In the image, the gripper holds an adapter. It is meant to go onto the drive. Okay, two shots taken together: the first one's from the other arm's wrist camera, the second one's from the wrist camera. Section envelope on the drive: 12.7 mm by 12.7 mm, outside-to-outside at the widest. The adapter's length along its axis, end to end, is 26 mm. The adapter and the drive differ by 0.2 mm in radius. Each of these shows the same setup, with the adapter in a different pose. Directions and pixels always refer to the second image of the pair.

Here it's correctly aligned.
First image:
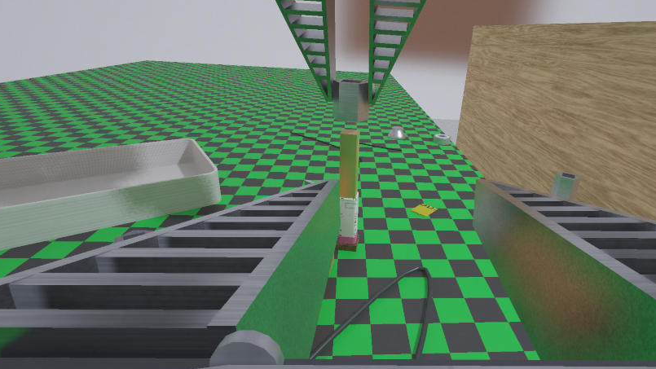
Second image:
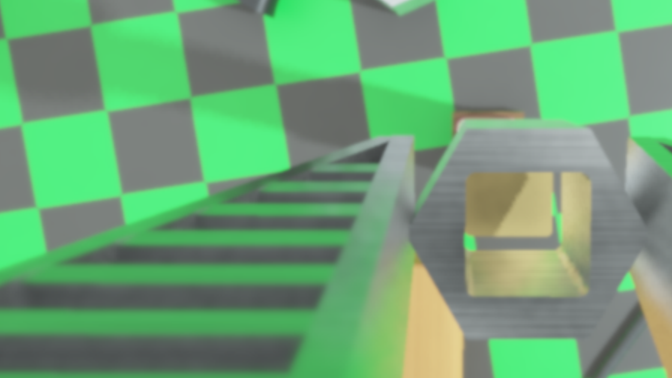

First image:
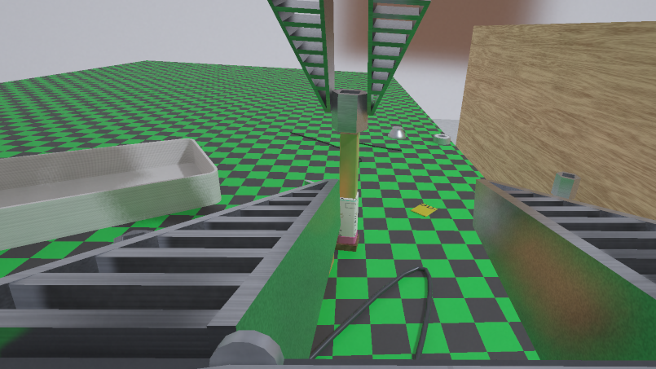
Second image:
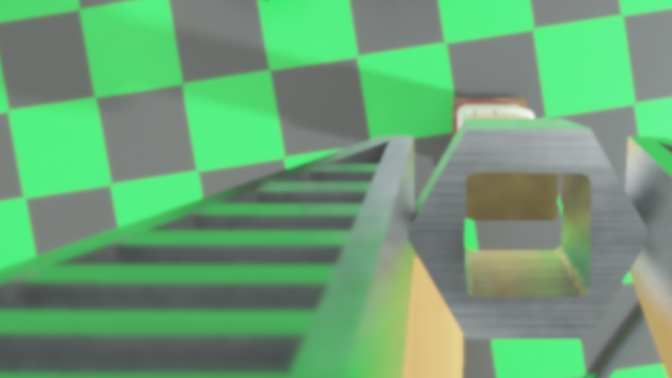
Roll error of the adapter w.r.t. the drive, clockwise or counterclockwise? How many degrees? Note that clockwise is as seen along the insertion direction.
0 degrees

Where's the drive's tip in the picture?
(512, 174)

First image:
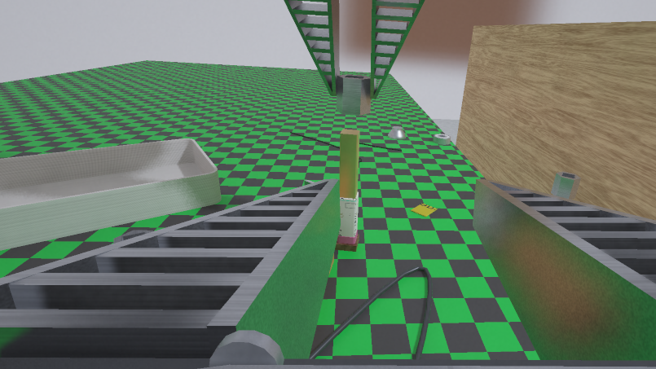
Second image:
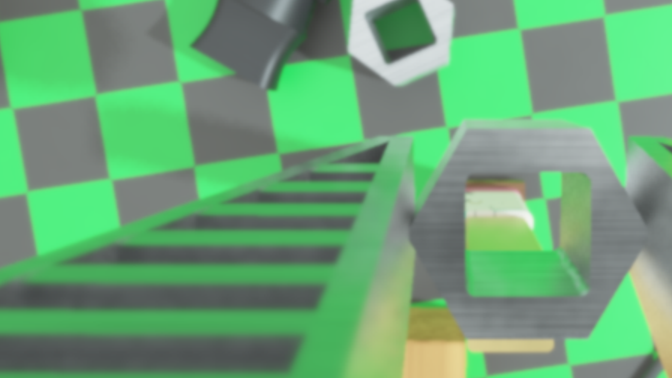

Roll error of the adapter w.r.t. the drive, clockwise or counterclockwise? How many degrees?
0 degrees

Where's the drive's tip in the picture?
(510, 309)

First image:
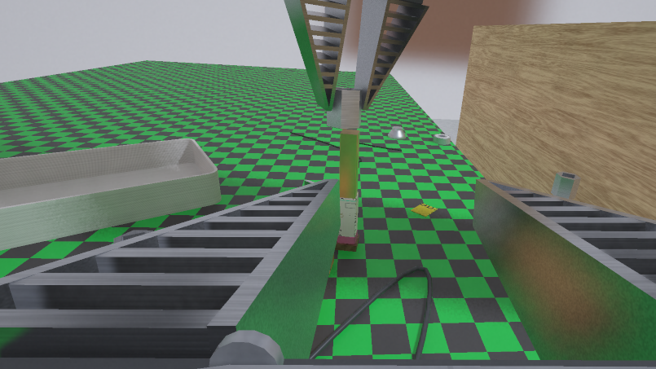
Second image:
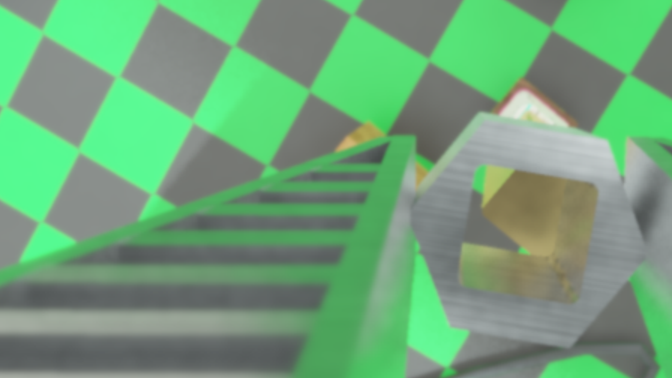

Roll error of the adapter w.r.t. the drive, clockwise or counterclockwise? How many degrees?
Counterclockwise, 30 degrees

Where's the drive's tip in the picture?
(543, 206)

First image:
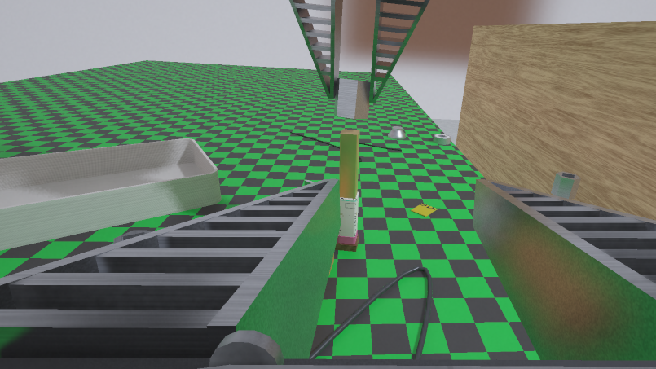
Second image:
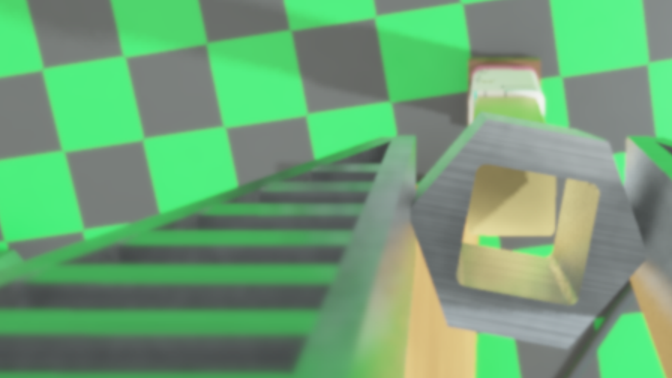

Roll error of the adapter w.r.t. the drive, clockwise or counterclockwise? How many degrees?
Clockwise, 10 degrees

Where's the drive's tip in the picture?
(511, 193)
